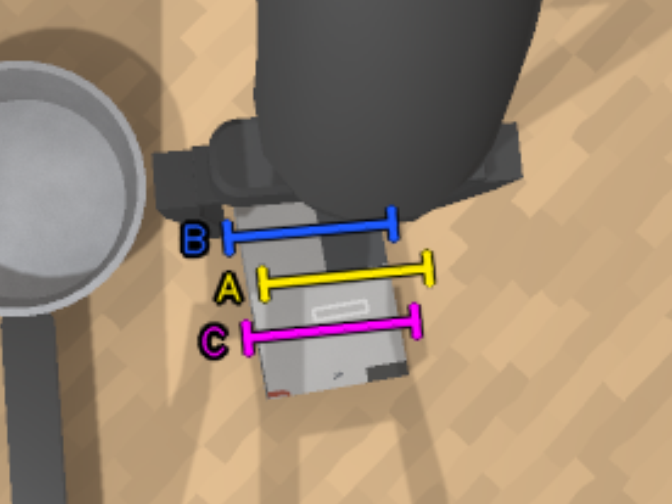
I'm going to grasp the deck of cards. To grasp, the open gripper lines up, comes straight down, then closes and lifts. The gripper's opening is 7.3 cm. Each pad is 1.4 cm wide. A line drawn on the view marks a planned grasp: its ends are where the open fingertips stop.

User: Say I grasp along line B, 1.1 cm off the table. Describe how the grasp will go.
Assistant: It's held firmly, and lifts cleanly.
